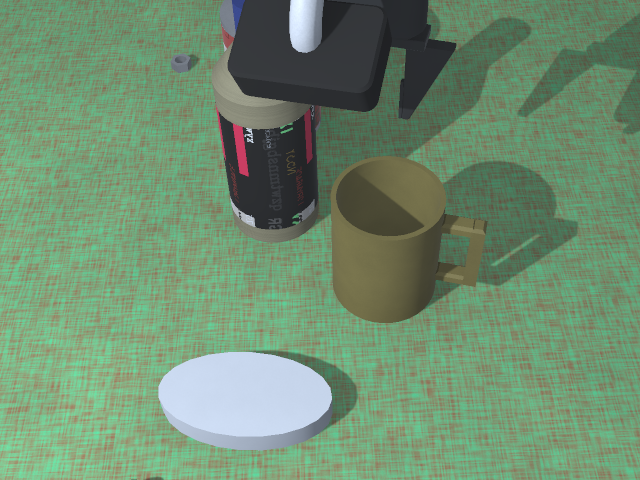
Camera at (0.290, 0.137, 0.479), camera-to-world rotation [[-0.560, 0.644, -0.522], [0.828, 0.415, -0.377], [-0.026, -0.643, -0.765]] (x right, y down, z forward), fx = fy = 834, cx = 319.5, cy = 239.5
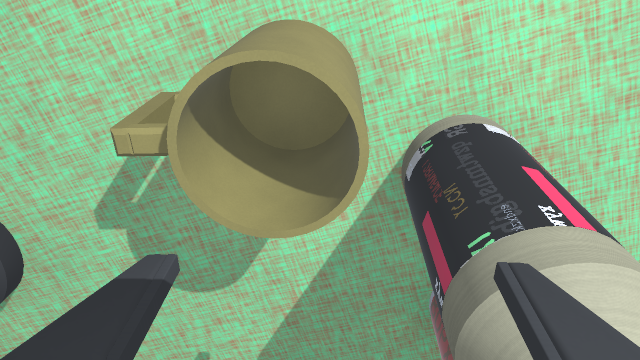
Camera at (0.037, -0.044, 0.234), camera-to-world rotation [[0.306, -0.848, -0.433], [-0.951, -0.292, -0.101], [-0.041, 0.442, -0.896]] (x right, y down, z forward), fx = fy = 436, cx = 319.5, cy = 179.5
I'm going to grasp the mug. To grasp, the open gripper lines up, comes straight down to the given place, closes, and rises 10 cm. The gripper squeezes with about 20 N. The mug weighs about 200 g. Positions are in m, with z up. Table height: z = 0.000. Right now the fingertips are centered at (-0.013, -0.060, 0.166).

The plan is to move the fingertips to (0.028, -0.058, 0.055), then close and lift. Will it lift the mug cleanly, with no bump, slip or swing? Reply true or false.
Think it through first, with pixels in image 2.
Open fingertips: (285, 1) and (446, 2)
Their height above the table: 0.055 m
Way in: clear.
Between the pads: nothing. They close 0.010 m to the side of it.
Answer: false

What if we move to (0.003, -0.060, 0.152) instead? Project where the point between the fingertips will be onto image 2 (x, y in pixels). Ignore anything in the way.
(359, 167)

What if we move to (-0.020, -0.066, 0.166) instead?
(351, 300)
